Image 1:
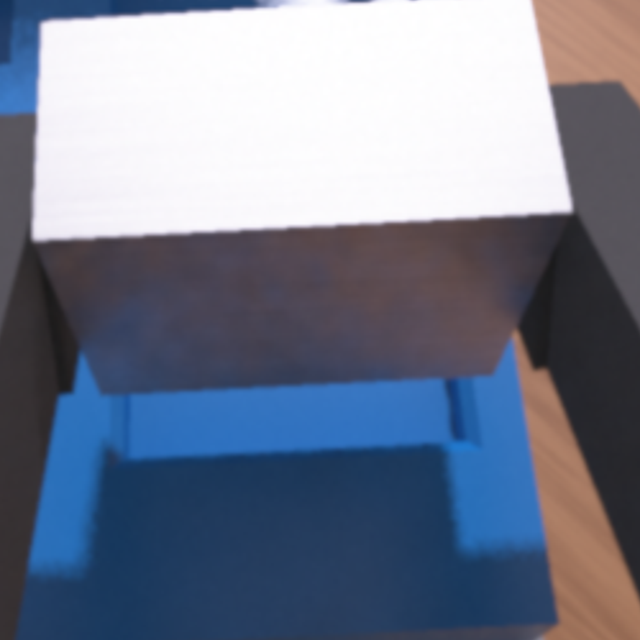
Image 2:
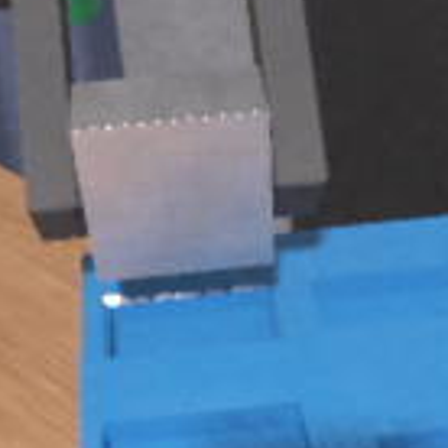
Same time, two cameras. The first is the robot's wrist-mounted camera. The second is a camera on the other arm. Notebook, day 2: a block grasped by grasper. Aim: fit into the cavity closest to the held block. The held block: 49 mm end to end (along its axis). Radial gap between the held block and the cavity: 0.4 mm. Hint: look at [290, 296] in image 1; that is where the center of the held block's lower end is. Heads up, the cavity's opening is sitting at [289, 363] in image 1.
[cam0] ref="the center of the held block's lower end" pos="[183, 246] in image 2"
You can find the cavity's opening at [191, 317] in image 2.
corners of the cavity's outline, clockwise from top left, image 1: [123, 294], [445, 277], [467, 437], [122, 455]
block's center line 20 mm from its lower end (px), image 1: [291, 233]
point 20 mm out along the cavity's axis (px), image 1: [289, 316]
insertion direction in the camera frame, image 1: [0.04, 0.49, 0.87]
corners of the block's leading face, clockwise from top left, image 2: [97, 231], [263, 213], [274, 263], [97, 281]
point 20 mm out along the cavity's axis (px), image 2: [185, 267]
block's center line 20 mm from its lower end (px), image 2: [177, 189]
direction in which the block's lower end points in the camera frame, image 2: [0.06, 0.71, 0.70]
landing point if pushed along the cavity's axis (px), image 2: [190, 317]
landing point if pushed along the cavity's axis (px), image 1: [289, 363]
